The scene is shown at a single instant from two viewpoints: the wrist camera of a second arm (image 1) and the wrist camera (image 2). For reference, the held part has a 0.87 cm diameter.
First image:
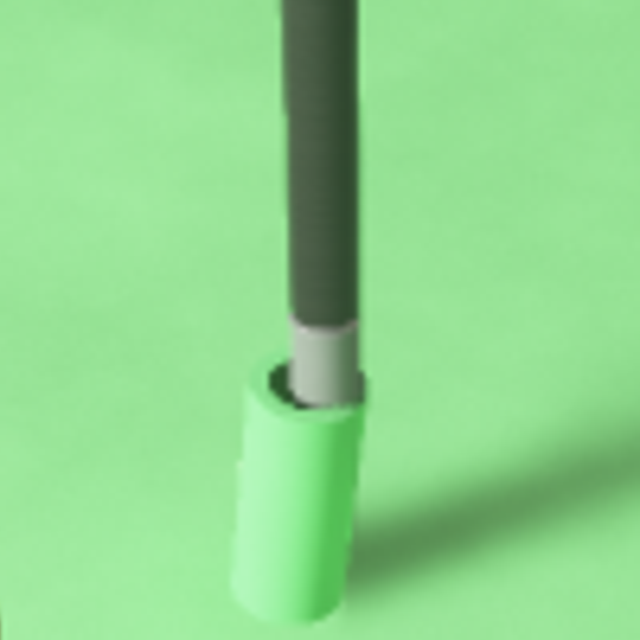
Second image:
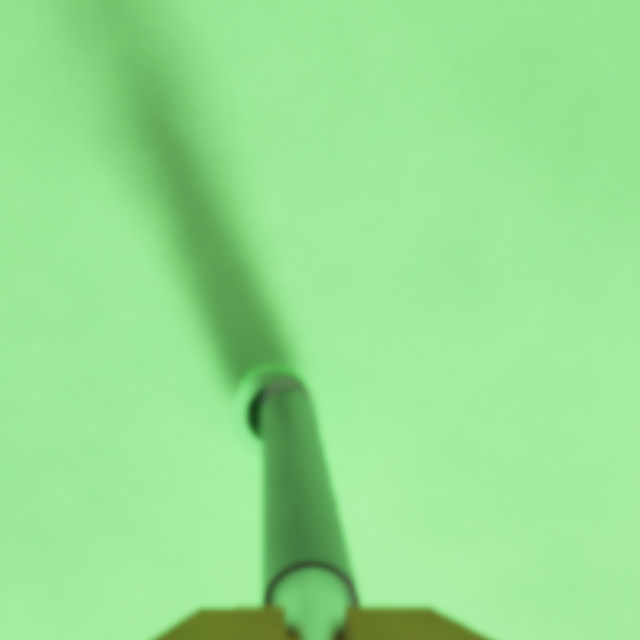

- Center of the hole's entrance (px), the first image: [309, 383]
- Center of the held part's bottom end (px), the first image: [327, 390]
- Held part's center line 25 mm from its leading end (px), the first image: [324, 228]
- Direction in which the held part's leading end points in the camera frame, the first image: [0.04, 0.74, 0.67]
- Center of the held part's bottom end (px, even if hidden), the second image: [287, 403]
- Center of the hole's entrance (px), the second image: [275, 415]
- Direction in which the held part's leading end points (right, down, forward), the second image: [0.03, -0.25, 0.97]
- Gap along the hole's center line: 0.5 mm
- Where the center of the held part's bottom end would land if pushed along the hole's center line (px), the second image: [287, 403]
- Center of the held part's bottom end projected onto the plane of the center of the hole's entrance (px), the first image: [326, 393]
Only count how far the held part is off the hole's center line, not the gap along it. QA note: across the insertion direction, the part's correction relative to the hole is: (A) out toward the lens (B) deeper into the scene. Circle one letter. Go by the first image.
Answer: B
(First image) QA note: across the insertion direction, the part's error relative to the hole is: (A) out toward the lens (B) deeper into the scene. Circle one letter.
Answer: A
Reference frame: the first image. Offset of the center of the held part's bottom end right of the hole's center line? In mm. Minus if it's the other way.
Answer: 2.3
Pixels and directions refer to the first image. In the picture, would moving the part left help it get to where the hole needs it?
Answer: Yes
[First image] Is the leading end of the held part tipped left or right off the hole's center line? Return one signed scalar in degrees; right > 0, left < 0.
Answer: 5.6
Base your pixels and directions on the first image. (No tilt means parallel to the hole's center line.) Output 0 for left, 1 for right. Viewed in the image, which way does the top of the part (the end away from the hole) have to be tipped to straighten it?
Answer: 1
